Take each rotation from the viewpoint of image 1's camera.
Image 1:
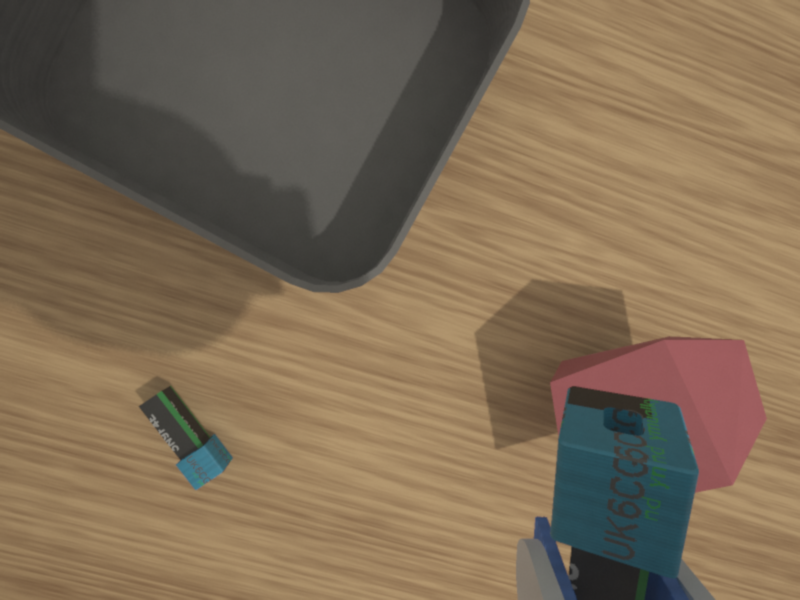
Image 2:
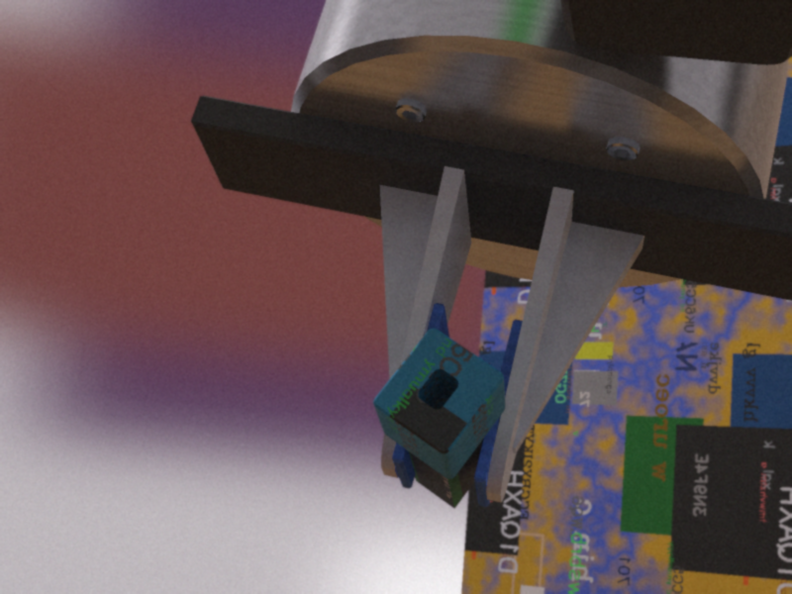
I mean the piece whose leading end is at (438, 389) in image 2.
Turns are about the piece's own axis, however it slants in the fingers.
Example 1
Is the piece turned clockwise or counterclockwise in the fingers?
clockwise

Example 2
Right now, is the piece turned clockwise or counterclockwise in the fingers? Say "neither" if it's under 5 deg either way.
clockwise
